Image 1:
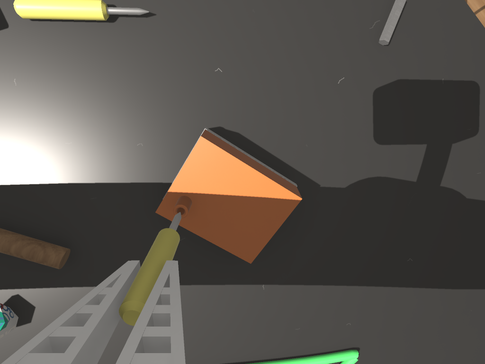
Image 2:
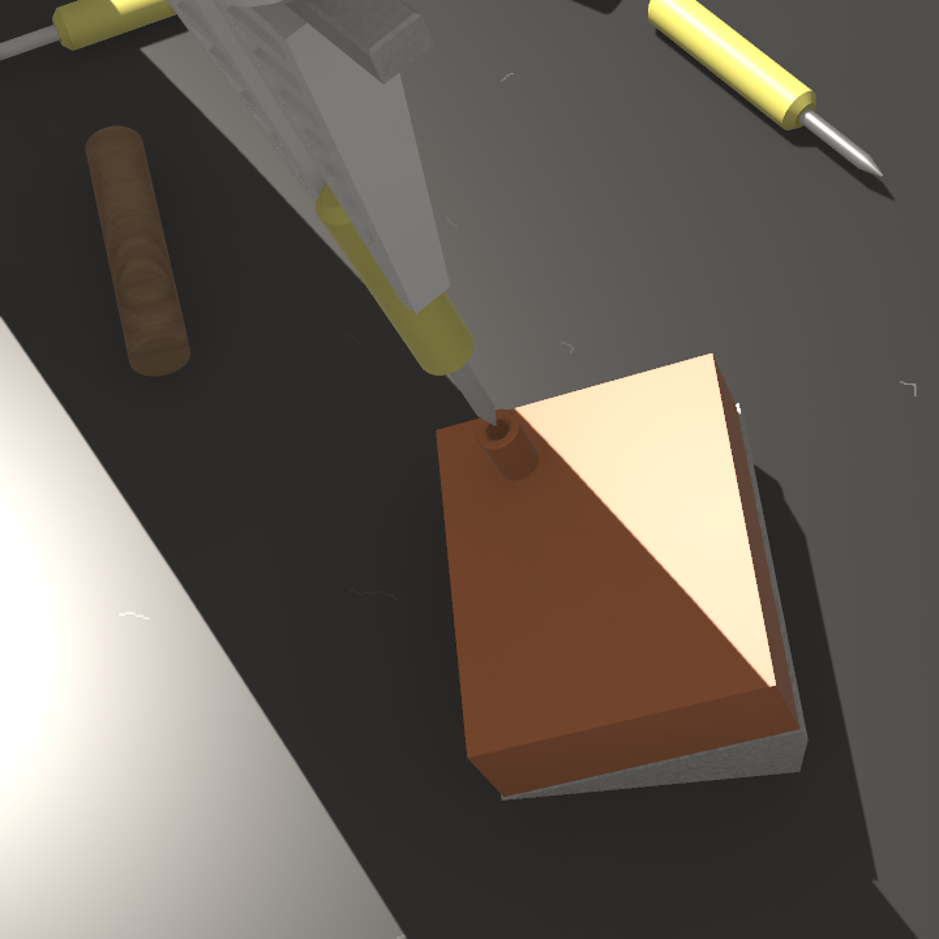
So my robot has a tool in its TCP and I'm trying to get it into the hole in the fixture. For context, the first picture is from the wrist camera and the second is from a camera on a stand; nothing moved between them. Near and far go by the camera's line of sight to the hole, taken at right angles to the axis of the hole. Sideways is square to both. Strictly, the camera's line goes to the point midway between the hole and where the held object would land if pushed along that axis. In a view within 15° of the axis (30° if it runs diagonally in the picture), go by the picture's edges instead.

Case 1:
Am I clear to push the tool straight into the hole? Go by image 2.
Yes. It's lined up and straight, so guide it straight in.
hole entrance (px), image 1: (180, 211)
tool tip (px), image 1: (180, 212)
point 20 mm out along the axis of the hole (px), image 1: (172, 230)
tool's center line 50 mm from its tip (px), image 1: (154, 270)
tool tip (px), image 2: (495, 424)
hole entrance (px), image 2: (496, 427)
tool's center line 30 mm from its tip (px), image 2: (438, 338)
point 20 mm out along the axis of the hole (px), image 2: (459, 372)
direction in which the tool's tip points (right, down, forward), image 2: [0.34, 0.48, 0.81]
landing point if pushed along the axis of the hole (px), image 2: (497, 427)
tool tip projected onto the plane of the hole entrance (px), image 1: (180, 211)
